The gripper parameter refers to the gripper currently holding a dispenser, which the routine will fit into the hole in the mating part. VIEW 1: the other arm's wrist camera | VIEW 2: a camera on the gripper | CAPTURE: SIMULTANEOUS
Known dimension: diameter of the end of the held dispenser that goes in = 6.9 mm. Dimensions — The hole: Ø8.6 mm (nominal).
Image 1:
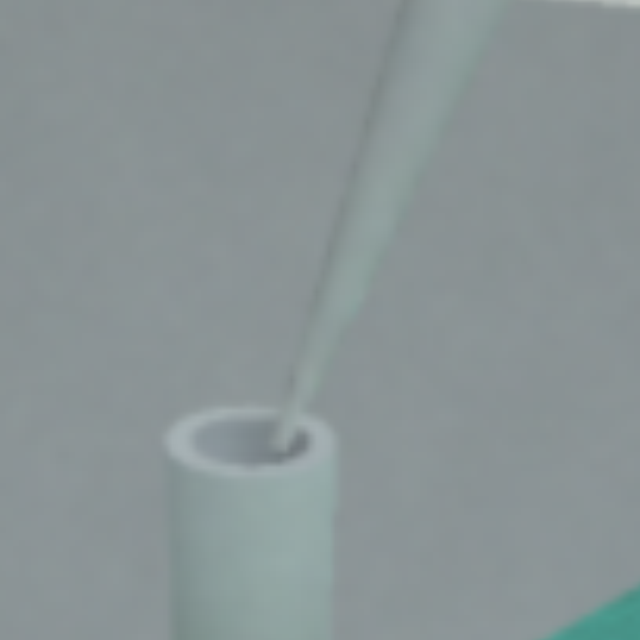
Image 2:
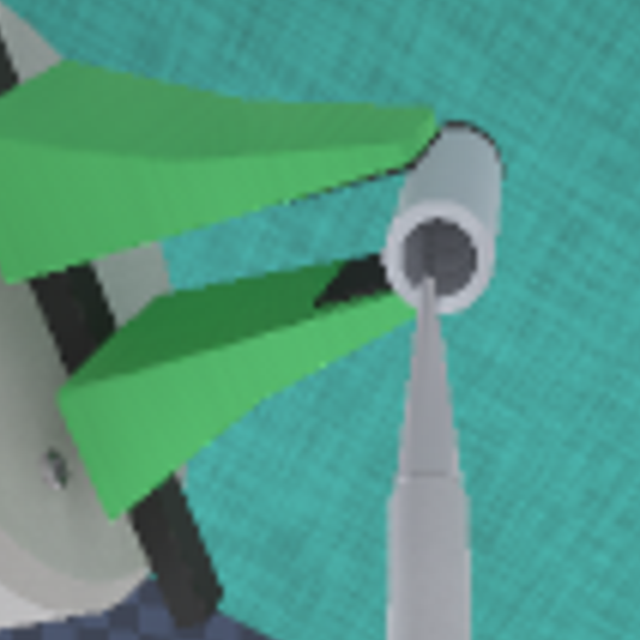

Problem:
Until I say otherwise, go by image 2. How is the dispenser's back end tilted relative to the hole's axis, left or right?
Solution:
Right
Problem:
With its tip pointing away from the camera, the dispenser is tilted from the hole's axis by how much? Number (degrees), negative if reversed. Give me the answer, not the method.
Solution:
-17
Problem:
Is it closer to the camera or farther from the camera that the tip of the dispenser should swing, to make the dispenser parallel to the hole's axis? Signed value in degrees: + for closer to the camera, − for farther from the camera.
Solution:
-17
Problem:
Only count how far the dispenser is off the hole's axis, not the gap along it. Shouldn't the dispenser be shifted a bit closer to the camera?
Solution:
Yes
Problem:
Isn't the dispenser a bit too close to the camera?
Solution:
No
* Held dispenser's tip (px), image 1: [279, 446]
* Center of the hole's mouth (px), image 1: [251, 440]
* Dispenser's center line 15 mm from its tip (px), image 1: [357, 245]
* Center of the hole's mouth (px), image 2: [438, 258]
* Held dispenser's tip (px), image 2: [427, 281]
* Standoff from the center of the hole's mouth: 0 mm
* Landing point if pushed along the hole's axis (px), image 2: [428, 280]
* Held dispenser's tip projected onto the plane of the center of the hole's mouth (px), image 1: [279, 451]
